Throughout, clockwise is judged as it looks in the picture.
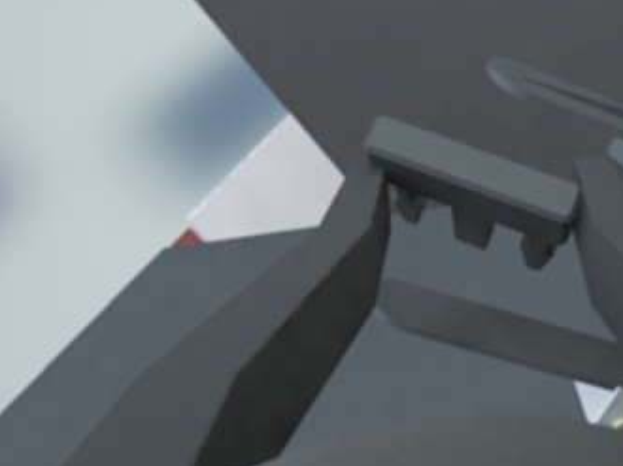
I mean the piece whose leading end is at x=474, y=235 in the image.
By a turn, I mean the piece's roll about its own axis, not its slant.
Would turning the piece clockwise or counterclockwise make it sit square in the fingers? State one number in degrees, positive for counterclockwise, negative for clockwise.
23
